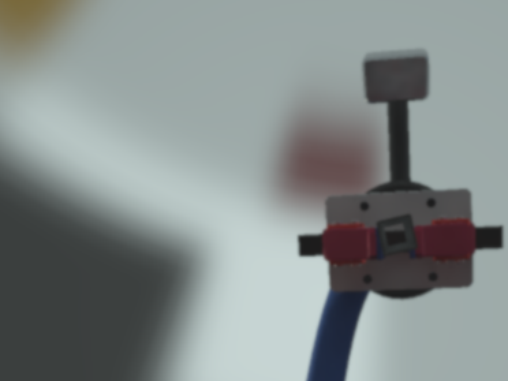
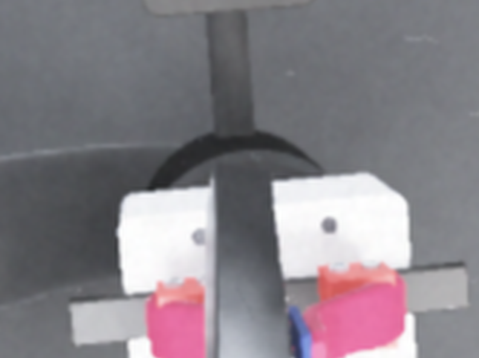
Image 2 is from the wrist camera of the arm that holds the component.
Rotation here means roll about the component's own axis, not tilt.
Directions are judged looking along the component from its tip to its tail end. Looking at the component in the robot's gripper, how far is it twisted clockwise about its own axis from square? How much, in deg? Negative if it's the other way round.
-11
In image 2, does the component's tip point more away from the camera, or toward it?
Away
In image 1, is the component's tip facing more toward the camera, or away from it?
Toward
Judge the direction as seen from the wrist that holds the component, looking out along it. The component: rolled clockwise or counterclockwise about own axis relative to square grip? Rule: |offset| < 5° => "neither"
Clockwise
